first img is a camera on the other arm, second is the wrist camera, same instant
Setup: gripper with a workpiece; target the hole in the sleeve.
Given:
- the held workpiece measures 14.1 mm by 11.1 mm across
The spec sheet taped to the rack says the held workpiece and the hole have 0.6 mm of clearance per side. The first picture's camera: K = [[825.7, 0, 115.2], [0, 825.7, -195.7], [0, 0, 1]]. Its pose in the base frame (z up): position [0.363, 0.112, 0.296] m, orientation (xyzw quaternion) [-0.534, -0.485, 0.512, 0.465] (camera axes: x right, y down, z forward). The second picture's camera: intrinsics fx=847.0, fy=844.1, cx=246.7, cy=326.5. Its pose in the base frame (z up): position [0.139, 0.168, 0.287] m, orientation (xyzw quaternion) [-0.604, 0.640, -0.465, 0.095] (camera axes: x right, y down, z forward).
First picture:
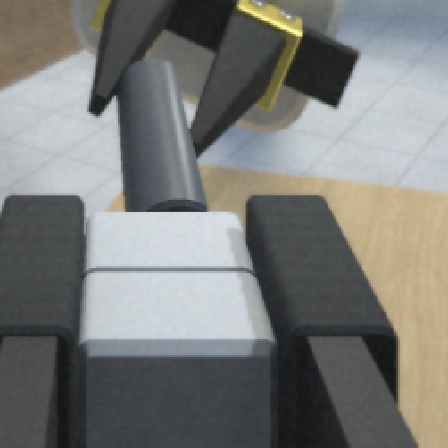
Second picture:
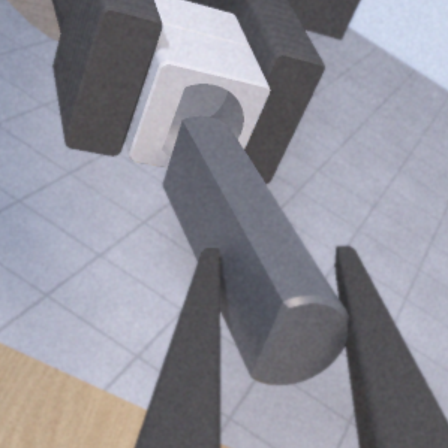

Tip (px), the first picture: (178, 249)
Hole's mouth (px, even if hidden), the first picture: (162, 288)
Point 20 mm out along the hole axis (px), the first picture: (155, 210)
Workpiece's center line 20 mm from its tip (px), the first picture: (165, 168)
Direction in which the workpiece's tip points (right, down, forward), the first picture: [0.03, 0.12, -0.99]
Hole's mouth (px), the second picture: (199, 125)
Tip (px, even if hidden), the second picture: (194, 155)
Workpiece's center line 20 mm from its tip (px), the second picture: (231, 223)
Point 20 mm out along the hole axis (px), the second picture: (225, 198)
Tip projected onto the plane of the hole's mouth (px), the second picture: (183, 122)
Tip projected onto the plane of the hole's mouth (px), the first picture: (184, 289)

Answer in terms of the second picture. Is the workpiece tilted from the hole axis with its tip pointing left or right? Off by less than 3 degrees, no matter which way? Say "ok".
Left

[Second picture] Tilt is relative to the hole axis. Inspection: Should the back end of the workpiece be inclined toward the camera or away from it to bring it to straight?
The back end should be inclined 4° away from the camera.

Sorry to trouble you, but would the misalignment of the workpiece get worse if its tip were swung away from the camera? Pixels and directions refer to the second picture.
Yes

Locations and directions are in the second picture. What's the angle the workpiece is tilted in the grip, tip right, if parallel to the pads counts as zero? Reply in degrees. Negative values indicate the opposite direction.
-16

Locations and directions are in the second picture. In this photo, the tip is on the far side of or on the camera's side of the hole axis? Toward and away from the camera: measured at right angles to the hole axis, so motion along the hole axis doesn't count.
Camera's side
